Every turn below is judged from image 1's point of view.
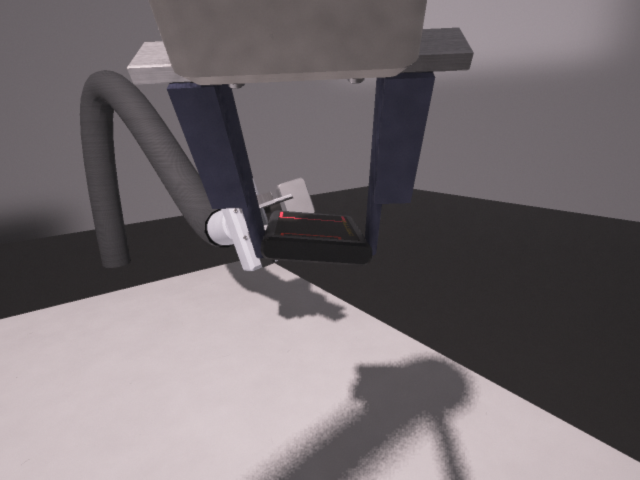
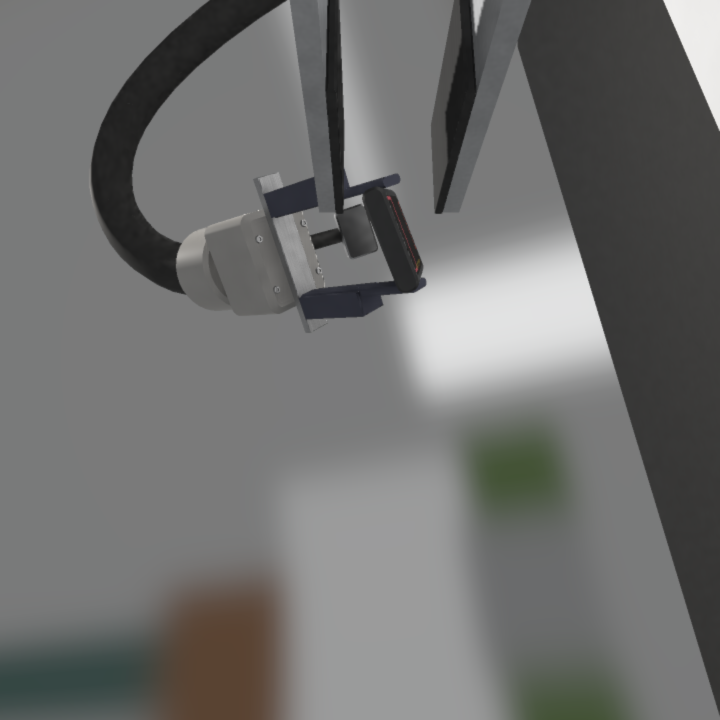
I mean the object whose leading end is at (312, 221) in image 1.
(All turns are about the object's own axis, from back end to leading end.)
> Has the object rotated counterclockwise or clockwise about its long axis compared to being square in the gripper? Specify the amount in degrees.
Clockwise, 7°
